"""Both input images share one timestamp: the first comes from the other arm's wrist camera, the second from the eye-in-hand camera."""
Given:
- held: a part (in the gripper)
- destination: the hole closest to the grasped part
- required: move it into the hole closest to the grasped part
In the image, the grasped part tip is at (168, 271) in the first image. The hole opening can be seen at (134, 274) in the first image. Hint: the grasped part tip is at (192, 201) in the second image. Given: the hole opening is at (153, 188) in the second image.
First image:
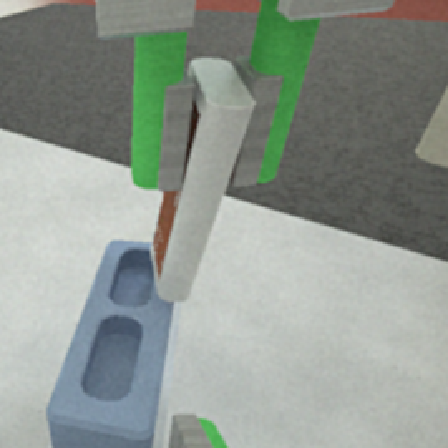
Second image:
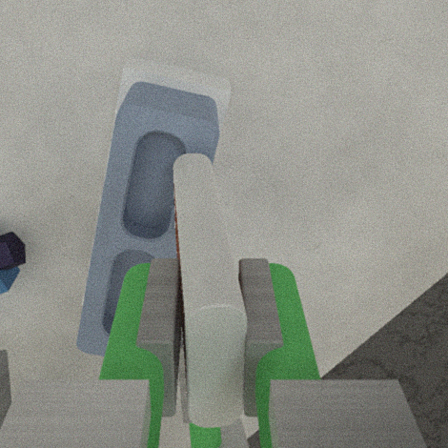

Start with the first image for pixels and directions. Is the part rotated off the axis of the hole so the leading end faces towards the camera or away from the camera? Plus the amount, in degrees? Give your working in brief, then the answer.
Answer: If it were straight, the part would be seen about 54° from end-on
It's seen about 50° from end-on
Its tail end leans 54 - 50 = 4° towards the camera, so its leading end points away from the camera
Answer: away, 4°
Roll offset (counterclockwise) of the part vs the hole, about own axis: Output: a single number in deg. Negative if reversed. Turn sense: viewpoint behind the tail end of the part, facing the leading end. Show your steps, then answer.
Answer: Across its leading end, its midline runs from (153, 270) to (184, 271)
Matched to the hole, that would run from (153, 268) to (184, 274)
So it's rolled about 13° counterclockwise
Answer: 13
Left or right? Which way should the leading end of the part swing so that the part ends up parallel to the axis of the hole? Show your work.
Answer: Leading end at (168, 271)
50 mm back along its center line: (198, 159)
If it were straight, that would be at (184, 154)
The difference has a component of 14.5 px right
At about 3.02 px/mm, that's 14.5 / 3.02 = 4.8 mm
Its tail end leans asin(4.8 / 50) = 6° that way, so its leading end points left
Answer: right
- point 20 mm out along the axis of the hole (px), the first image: (136, 235)
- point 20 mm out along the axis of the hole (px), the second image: (148, 214)
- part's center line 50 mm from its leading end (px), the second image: (206, 297)
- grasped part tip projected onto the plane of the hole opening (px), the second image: (193, 197)
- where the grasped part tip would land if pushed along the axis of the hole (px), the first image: (168, 278)
